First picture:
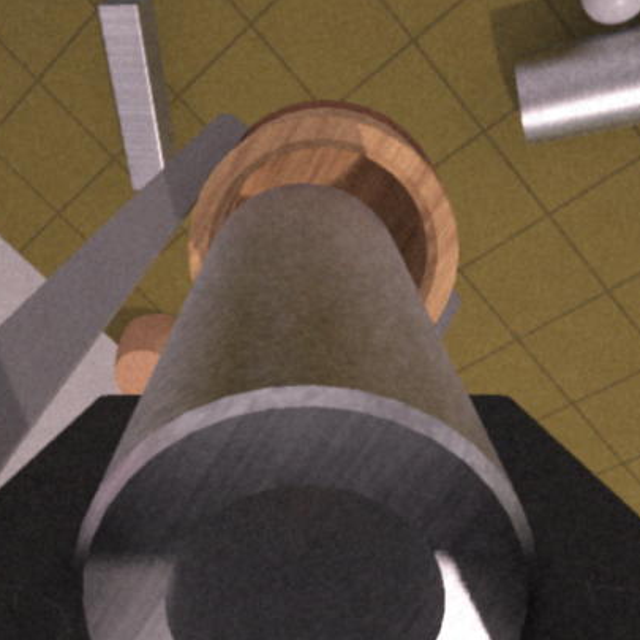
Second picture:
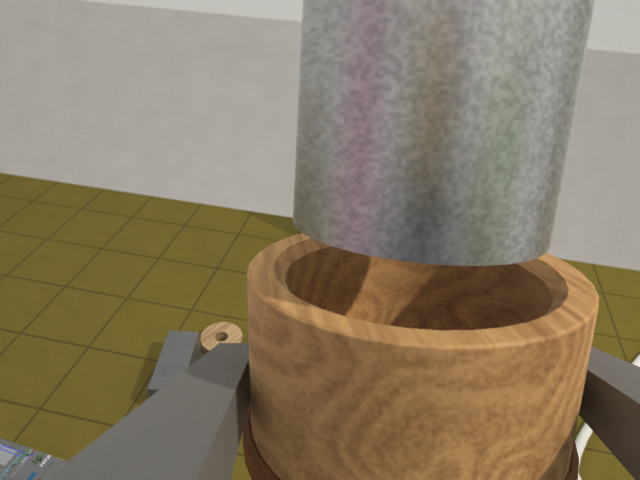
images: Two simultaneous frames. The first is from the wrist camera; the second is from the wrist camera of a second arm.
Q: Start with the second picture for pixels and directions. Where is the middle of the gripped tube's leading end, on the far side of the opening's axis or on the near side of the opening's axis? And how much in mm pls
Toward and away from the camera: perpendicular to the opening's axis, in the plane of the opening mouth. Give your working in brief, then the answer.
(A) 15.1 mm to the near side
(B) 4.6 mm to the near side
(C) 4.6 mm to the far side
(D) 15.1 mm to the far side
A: The second picture: leading end at [416, 226], opening at [414, 266]
The first picture: leading end at [303, 281], opening at [322, 256]
Let g be the gap along the axis, d the offset away from the second picture's camera, and s the offset to the right in the second picture
s ≈ -0.1 mm
In the second picture it looks 6.4 mm out along the axis: 0.94 g + 0.33 d = 6.4
In the first picture it looks 5.2 mm out along the axis: 0.24 g - 0.7 d + 0.68 s = 5.2
Solving: g = 8.4 mm, d = -4.6 mm
Answer: B
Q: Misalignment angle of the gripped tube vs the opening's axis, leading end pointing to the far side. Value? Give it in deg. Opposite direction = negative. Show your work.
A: If it were straight, the gripped tube would be seen about 75° from end-on
It's seen about 77° from end-on
Its rear end leans 77 - 75 = 2° to the far side, so its leading end points to the near side
Answer: -2
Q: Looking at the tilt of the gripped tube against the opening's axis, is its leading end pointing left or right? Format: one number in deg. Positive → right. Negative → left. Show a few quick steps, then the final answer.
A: Leading end at [416, 226]
30 mm back along its center line: [439, 24]
If it were straight, that would be at [431, 23]
The difference has a component of 7.6 px right
At about 7.11 px/mm, that's 7.6 / 7.11 = 1.1 mm
Its rear end leans asin(1.1 / 30) = 2° that way, so its leading end points left
Answer: -2
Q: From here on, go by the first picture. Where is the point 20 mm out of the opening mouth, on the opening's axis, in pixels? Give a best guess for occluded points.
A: [319, 282]
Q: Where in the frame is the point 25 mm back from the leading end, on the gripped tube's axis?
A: [303, 321]
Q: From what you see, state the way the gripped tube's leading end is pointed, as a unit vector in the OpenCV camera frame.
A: [0.00, -0.34, 0.94]
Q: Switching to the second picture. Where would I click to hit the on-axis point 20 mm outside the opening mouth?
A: [423, 149]
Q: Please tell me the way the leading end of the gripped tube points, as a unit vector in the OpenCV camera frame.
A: [-0.06, 0.96, 0.27]
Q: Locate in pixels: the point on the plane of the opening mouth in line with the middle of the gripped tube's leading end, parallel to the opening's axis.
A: [413, 276]
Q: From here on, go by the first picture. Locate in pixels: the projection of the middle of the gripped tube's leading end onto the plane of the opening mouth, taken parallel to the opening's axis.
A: [305, 270]
